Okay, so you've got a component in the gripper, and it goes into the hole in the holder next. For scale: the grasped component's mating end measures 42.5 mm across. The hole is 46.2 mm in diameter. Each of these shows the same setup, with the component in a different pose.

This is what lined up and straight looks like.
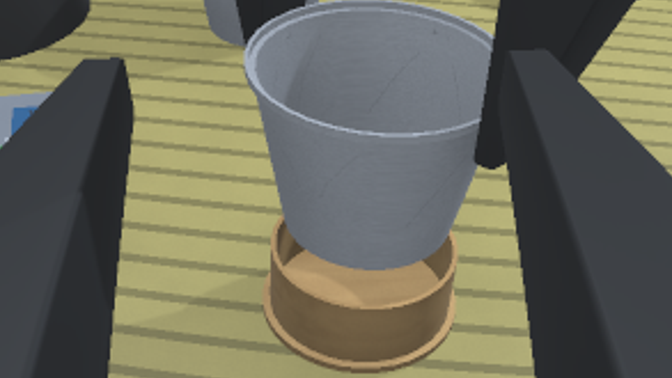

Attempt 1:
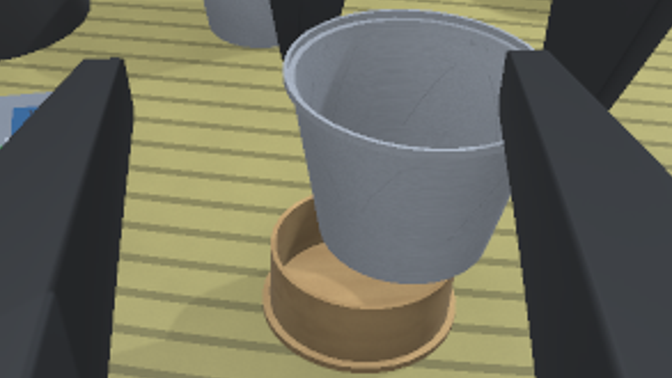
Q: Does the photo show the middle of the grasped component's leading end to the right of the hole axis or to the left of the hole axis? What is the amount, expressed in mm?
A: right, 10 mm
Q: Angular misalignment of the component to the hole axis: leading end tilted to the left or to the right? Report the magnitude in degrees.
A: 0 deg
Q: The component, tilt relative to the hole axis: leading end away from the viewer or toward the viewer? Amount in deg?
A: 0 deg
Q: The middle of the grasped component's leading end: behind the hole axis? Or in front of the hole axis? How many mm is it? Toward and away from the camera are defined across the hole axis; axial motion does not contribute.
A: in front, 3 mm
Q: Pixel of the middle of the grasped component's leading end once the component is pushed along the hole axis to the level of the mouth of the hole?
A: [400, 255]
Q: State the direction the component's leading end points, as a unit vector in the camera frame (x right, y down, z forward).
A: [-0.04, 0.85, 0.52]

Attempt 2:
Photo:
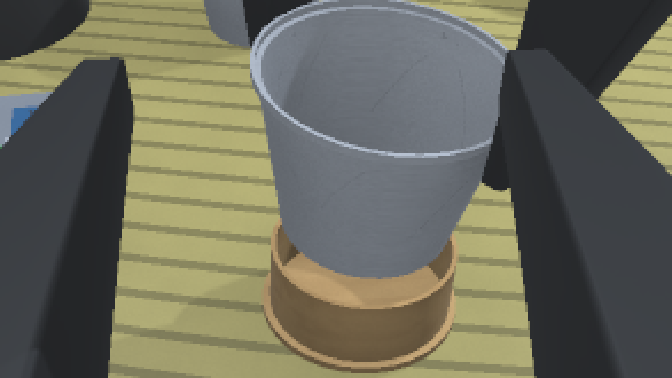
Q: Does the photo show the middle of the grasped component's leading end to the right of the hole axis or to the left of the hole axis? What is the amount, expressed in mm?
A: left, 1 mm
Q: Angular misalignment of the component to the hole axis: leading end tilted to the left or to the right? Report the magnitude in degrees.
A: left, 4 deg
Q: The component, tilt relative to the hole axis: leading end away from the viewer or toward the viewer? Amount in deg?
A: away, 3 deg
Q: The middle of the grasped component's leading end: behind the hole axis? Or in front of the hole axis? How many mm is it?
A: in front, 3 mm
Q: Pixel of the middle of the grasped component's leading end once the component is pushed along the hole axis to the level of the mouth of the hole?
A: [361, 252]
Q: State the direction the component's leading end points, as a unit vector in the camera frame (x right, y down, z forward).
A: [-0.09, 0.81, 0.57]

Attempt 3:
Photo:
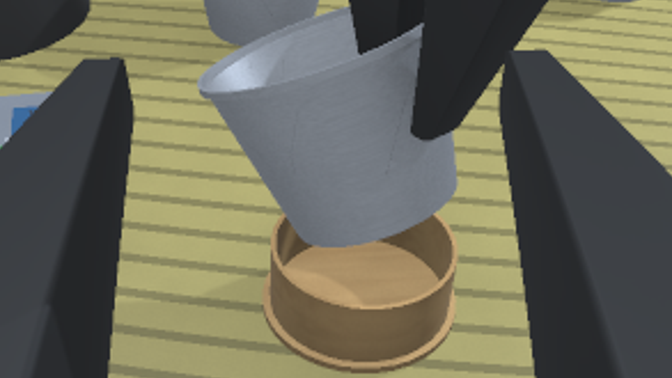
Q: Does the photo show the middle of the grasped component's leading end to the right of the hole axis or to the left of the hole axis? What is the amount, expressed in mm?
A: right, 2 mm
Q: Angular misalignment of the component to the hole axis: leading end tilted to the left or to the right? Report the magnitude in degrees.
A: right, 23 deg
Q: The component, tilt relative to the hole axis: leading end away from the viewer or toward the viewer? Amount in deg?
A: toward, 14 deg
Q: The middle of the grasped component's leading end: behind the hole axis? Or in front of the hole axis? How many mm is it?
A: behind, 1 mm
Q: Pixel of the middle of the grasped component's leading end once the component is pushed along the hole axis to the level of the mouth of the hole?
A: [373, 240]
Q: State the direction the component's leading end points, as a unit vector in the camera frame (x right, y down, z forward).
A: [0.33, 0.91, 0.25]

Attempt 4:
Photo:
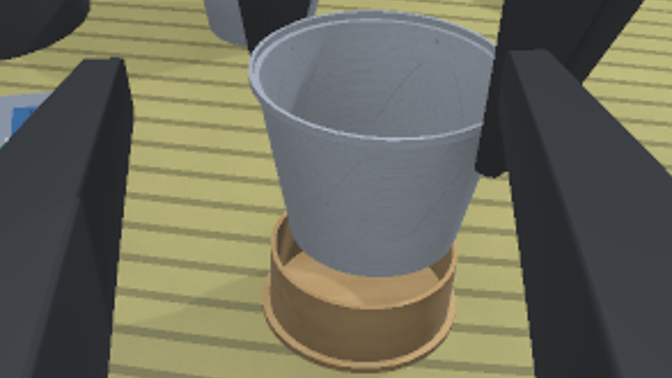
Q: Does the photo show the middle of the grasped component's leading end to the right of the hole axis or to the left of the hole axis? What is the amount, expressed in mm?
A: right, 2 mm
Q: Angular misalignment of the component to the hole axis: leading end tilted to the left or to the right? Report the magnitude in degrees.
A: right, 1 deg
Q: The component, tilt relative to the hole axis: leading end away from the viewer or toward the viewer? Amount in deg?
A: toward, 2 deg
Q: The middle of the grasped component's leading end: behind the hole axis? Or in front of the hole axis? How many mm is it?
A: 0 mm
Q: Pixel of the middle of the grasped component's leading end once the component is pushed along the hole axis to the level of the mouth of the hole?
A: [371, 244]
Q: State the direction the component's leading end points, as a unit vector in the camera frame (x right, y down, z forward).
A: [-0.02, 0.87, 0.50]

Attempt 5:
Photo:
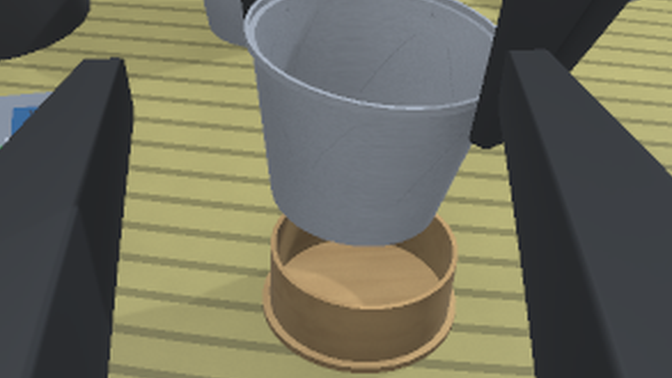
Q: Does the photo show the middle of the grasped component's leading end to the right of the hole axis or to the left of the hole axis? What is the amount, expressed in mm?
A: left, 4 mm
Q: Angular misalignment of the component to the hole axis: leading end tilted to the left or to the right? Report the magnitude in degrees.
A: left, 4 deg
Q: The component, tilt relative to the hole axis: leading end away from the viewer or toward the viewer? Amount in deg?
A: toward, 1 deg
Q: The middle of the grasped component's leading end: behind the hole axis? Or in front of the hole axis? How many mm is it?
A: behind, 3 mm
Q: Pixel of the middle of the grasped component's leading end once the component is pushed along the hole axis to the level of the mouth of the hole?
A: [351, 235]
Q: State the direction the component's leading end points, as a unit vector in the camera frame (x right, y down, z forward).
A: [-0.11, 0.85, 0.52]

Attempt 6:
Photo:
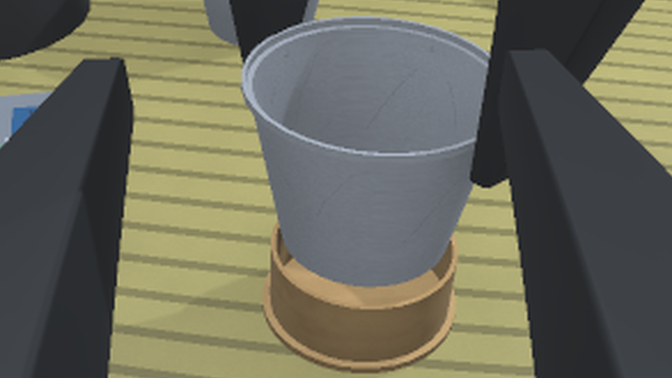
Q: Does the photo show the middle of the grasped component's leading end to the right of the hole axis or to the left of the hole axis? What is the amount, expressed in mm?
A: 0 mm
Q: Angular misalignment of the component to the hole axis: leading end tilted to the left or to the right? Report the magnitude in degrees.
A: 0 deg
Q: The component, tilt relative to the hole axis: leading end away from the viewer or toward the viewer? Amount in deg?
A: 0 deg
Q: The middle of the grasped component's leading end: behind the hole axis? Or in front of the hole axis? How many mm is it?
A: in front, 2 mm
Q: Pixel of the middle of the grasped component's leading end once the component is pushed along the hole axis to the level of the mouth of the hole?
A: [363, 247]
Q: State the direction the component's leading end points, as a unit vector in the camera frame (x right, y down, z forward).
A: [-0.04, 0.86, 0.52]

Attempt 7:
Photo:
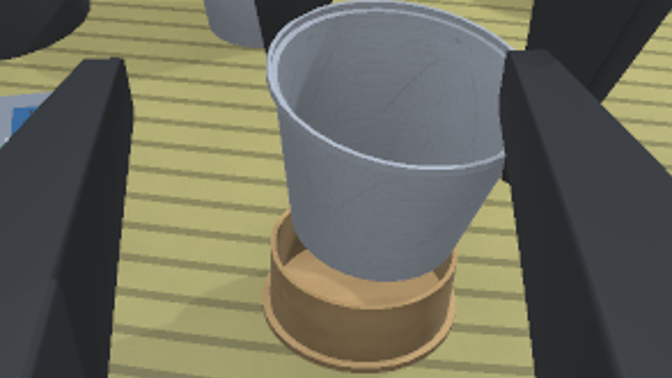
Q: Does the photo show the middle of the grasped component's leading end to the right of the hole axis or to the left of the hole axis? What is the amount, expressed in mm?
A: right, 2 mm
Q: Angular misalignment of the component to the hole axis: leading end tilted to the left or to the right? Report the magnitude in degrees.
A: left, 5 deg
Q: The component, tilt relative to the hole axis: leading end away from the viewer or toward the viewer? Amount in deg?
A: away, 5 deg
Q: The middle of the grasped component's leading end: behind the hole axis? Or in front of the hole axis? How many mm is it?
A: in front, 2 mm
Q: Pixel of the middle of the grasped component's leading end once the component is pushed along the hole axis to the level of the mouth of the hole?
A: [372, 248]
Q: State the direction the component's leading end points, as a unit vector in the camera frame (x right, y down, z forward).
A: [-0.11, 0.79, 0.60]
